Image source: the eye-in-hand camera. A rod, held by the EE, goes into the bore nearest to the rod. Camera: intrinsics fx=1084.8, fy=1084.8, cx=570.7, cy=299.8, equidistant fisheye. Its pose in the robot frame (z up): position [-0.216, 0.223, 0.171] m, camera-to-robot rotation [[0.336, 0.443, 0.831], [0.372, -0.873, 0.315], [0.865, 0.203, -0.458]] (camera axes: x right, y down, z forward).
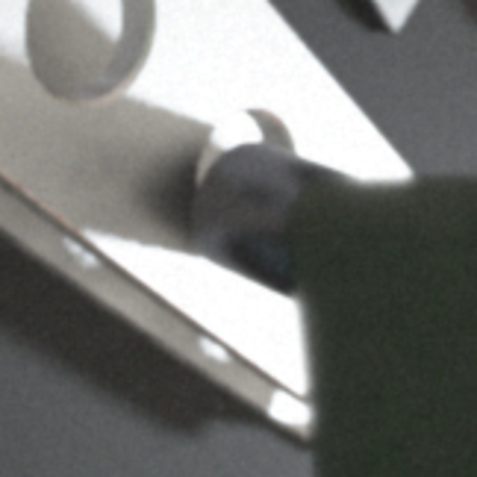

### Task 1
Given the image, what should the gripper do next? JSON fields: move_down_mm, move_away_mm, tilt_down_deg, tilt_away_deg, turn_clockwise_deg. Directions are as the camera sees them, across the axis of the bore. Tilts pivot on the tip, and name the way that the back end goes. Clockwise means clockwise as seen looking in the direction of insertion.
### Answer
{"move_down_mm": -4.4, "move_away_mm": 4.3, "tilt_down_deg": -7, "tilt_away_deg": -3, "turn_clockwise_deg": 0}
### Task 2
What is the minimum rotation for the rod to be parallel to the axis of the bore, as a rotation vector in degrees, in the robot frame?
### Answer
[-6, -6, 0]
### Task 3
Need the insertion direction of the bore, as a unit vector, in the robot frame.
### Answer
[0.00, 0.00, -1.00]
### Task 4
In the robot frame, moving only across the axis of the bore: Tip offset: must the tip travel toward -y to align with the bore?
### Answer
No
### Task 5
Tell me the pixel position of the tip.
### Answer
(232, 201)
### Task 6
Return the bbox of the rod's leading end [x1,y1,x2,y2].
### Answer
[192, 148, 270, 252]
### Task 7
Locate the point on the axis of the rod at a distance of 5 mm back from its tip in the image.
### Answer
(253, 209)
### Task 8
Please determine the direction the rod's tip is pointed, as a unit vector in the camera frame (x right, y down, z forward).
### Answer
[-0.85, -0.33, 0.40]
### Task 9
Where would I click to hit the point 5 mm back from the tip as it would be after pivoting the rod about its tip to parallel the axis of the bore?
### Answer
(253, 205)
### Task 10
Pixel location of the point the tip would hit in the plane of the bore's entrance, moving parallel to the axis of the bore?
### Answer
(226, 199)
